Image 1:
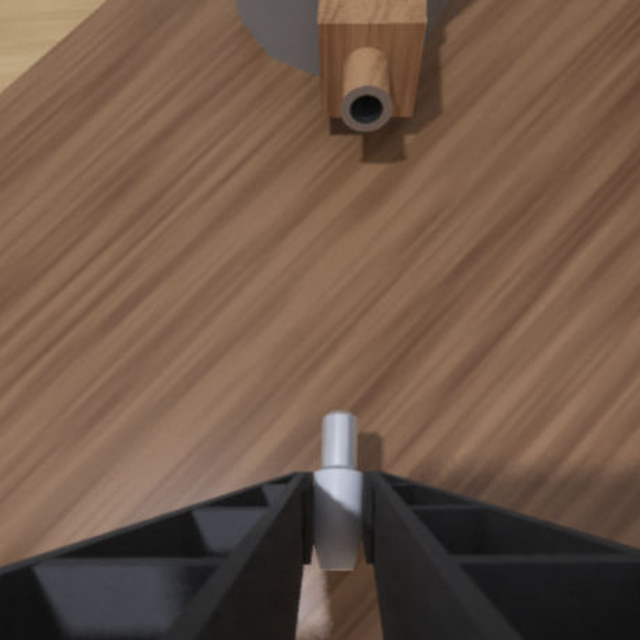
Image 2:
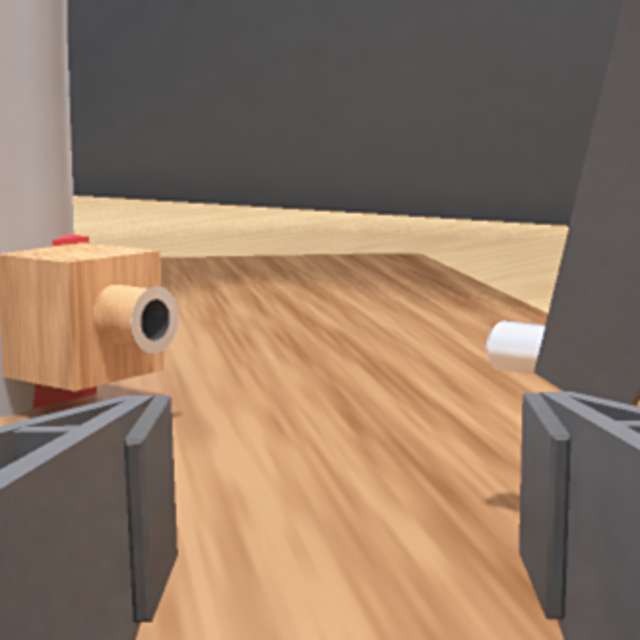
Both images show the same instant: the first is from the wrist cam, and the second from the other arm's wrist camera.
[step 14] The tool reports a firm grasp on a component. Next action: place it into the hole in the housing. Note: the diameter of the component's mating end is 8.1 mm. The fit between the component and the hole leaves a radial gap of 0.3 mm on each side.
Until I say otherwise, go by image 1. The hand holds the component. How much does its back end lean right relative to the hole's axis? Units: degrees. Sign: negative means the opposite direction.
-1.4
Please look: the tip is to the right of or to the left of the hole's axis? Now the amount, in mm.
6.7 mm left
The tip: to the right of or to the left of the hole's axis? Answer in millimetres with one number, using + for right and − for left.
-6.7
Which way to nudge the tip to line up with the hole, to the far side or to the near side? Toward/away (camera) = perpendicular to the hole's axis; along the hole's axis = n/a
Far side
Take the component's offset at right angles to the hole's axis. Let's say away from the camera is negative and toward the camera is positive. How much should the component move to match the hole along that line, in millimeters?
-5.7 mm
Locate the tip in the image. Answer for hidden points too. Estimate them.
(340, 414)
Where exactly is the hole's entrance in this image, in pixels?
(366, 109)
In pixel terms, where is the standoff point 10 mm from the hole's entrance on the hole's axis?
(366, 143)
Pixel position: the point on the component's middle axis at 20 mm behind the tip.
(338, 500)
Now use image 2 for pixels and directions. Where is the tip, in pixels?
(495, 345)
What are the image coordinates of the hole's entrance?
(155, 319)
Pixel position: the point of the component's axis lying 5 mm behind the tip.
(521, 348)
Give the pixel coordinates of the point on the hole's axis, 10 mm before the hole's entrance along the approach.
(190, 324)
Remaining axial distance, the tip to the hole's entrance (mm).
85.4 mm
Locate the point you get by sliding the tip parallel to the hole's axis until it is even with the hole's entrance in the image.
(130, 297)
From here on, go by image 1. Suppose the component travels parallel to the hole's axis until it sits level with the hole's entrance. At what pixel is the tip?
(340, 90)
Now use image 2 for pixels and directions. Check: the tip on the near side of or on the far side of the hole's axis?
Near side
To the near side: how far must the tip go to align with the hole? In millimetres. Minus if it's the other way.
-7.9
